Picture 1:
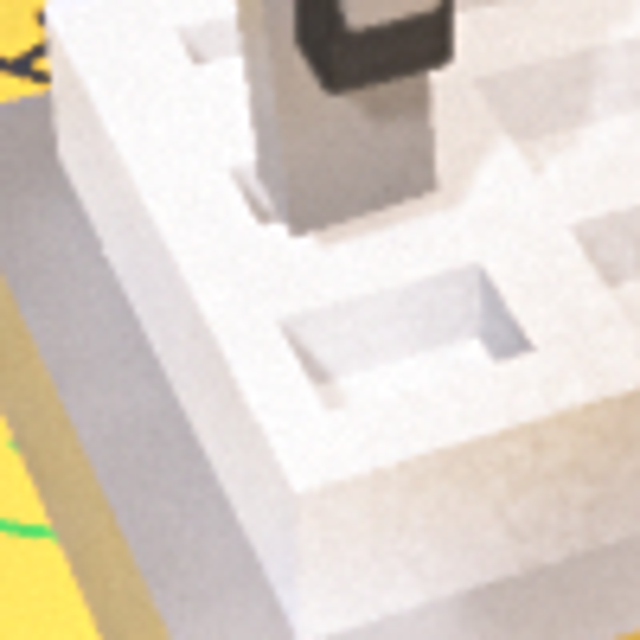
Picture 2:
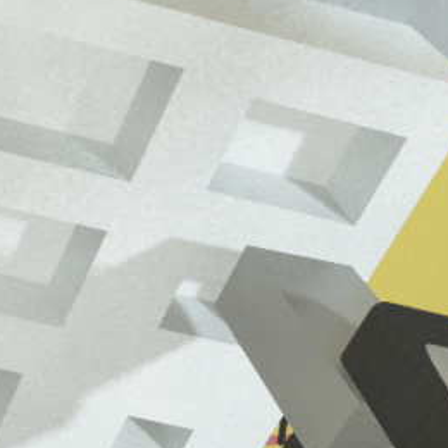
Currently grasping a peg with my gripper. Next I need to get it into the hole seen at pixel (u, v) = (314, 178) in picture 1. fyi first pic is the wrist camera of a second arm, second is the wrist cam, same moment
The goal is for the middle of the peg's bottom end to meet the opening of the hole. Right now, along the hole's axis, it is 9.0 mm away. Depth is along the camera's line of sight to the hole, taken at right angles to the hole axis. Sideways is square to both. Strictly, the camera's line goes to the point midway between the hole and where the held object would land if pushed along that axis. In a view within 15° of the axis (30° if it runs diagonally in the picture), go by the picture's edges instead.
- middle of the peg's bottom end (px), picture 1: x=347, y=184
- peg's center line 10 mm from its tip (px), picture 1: x=340, y=115
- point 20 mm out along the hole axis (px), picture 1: x=311, y=37
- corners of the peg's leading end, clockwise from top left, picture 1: x=256, y=177, x=400, y=131, x=437, y=192, x=291, y=240
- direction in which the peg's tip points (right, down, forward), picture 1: [0.00, 0.69, 0.72]
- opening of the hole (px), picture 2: x=223, y=312
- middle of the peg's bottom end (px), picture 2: x=282, y=285
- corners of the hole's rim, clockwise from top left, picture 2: x=186, y=272, x=289, y=296, x=257, y=350, x=157, y=328
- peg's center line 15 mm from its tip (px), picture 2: x=329, y=350
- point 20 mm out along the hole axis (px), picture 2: x=266, y=396
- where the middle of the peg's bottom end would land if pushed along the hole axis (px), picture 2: x=261, y=251
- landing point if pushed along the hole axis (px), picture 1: x=347, y=246

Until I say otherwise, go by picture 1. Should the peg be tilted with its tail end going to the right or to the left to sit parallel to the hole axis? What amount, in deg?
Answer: 3° right

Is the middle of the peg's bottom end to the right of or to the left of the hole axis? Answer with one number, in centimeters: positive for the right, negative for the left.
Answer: 0.3

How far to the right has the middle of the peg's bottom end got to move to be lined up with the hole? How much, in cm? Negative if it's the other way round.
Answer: -0.3

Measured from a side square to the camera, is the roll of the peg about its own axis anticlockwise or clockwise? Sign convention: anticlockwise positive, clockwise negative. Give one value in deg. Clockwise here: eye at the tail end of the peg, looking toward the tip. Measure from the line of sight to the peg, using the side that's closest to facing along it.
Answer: 18

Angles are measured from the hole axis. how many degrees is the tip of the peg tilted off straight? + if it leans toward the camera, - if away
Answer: -2°

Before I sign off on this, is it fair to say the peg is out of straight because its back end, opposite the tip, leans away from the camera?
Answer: No

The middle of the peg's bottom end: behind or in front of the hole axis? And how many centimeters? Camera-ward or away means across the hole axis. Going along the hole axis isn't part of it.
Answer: 1.1 cm in front

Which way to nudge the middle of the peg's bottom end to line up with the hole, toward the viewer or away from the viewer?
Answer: away
